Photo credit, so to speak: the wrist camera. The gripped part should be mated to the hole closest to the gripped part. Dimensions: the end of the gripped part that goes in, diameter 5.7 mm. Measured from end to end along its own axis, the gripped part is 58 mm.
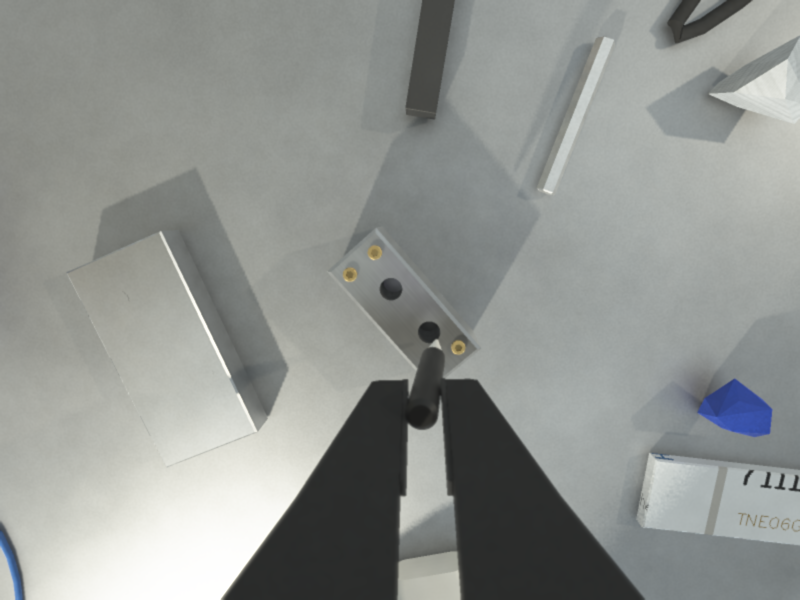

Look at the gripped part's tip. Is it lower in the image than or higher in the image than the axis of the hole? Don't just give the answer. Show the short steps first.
Tip at (436, 341), hole at (429, 332)
Gap along the axis ≈ 5.5 mm
Pushed straight in, it lands at (436, 337)
Its miss has a component of 4.8 px toward the bottom of the picture
Scale that way ≈ 3.1 px/mm
Offset = 4.8 / 3.1 = 1.5 mm
Answer: lower
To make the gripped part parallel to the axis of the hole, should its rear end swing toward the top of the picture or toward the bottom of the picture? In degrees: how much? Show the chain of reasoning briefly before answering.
Tip at (436, 341)
50 mm back along its center line: (424, 401)
If it were straight, that would be at (444, 399)
The difference has a component of 2.4 px toward the bottom of the picture
At about 4.62 px/mm, that's 2.4 / 4.62 = 0.5 mm
Its rear end leans asin(0.5 / 50) = 1° that way, so its tip points toward the top of the picture
Answer: up, 1 deg
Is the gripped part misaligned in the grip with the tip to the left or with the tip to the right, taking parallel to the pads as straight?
right
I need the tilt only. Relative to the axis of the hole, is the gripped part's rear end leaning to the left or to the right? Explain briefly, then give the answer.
Tip at (436, 341)
50 mm back along its center line: (424, 401)
If it were straight, that would be at (444, 399)
The difference has a component of 19.9 px to the left
At about 4.84 px/mm, that's 19.9 / 4.84 = 4.1 mm
Its rear end leans asin(4.1 / 50) = 5° that way, so its tip points to the right
Answer: left
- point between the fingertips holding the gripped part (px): (424, 385)
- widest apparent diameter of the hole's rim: 23 px
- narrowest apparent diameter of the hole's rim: 22 px
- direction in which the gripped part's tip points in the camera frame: [0.11, -0.17, 0.98]
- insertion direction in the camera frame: [0.03, -0.16, 0.99]
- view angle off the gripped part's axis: 15 deg
